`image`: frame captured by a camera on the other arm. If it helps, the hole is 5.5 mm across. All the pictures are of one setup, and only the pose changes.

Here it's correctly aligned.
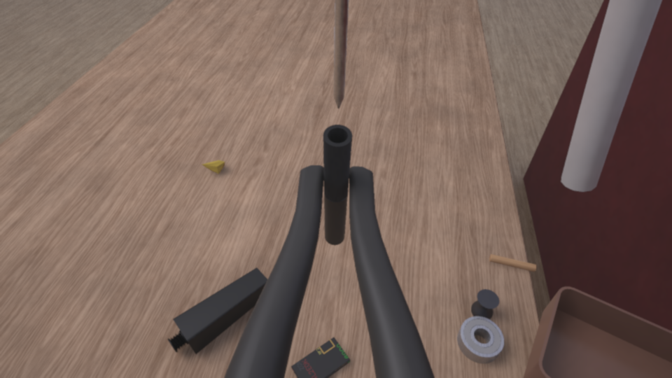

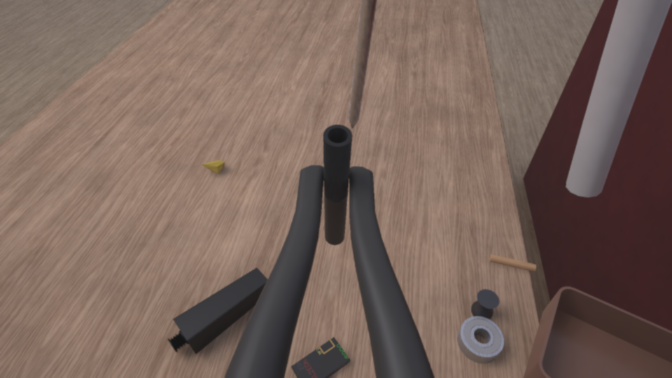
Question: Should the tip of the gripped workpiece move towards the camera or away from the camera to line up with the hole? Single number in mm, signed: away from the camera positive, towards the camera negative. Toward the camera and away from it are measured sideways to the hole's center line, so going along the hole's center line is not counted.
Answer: 4.7

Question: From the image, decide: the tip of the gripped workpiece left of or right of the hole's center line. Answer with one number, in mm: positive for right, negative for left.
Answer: 3.7
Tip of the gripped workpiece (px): (352, 128)
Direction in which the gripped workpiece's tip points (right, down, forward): [-0.05, 0.52, 0.85]
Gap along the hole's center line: 8.3 mm

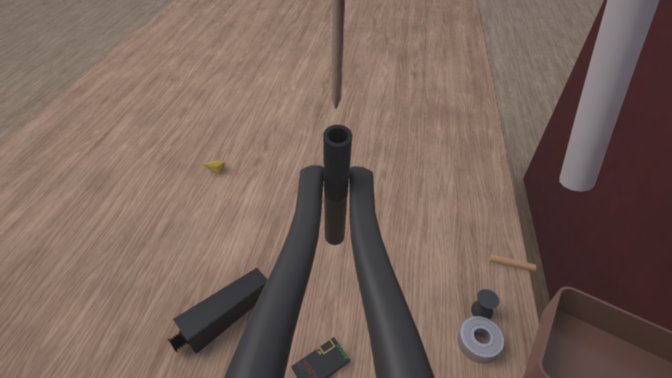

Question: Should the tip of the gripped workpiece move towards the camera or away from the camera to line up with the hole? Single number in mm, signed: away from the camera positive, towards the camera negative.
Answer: -2.0

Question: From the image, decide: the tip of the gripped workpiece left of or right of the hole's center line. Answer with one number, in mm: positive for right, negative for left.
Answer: -0.6
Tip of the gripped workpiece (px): (336, 108)
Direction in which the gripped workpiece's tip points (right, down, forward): [-0.02, 0.56, 0.83]
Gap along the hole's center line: 7.9 mm

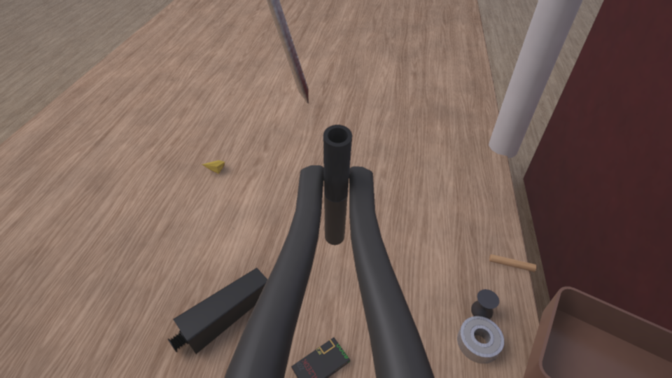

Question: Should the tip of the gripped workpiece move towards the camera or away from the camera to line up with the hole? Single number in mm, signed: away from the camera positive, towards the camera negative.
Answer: -4.3

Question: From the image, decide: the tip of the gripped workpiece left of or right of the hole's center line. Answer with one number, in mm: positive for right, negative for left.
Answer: -7.7
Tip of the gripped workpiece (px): (308, 103)
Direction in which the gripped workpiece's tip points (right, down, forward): [0.24, 0.71, 0.66]
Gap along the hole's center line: 7.6 mm

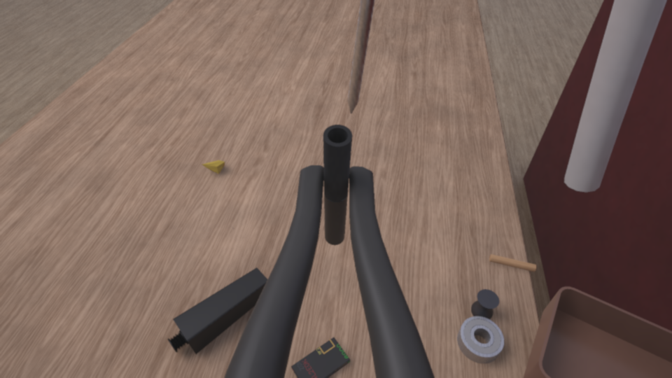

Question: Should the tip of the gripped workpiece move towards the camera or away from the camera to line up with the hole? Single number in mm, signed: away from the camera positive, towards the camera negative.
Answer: 1.6

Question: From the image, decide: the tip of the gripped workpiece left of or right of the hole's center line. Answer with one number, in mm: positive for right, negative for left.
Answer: 3.2
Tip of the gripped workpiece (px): (351, 113)
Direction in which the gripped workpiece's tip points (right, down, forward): [-0.08, 0.61, 0.79]
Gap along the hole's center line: 10.1 mm

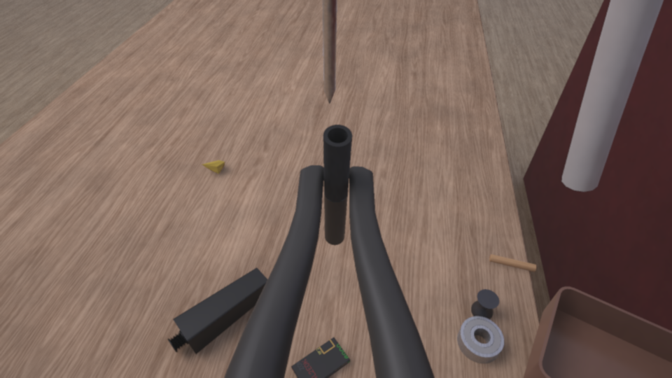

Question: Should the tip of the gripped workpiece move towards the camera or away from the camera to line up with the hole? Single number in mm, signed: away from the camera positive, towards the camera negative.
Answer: 3.3

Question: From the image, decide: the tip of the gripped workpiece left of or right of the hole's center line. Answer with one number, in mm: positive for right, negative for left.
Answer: -2.2
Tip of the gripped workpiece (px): (329, 102)
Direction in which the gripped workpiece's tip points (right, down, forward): [-0.01, 0.56, 0.83]
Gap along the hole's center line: 15.0 mm

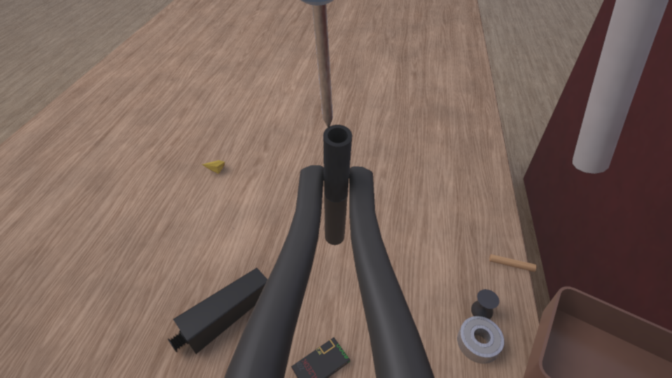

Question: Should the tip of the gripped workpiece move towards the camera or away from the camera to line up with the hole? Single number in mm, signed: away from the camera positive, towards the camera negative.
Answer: 0.9

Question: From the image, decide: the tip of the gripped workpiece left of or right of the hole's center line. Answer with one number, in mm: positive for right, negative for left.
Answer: -2.5
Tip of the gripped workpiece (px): (328, 127)
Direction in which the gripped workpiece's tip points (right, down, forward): [0.03, 0.51, 0.86]
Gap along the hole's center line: 4.0 mm
